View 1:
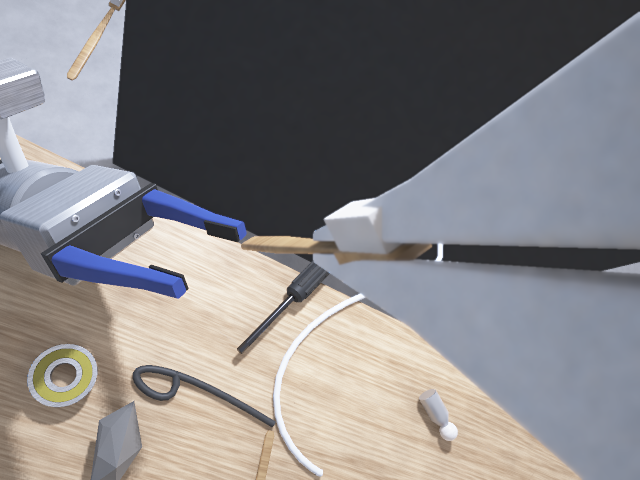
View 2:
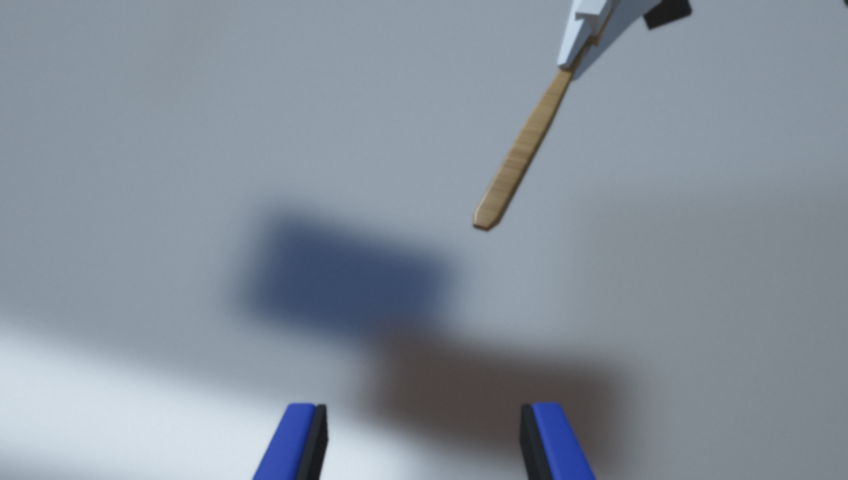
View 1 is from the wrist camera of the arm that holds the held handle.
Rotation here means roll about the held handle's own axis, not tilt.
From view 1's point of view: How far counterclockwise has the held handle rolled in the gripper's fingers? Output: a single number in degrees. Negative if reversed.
30
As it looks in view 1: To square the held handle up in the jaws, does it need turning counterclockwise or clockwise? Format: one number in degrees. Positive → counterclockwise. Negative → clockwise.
-30
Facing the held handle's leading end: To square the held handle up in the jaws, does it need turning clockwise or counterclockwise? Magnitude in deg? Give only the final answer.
counterclockwise, 30°
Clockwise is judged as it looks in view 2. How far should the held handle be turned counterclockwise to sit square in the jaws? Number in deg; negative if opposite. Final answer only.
30
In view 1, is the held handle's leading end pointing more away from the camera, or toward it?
away
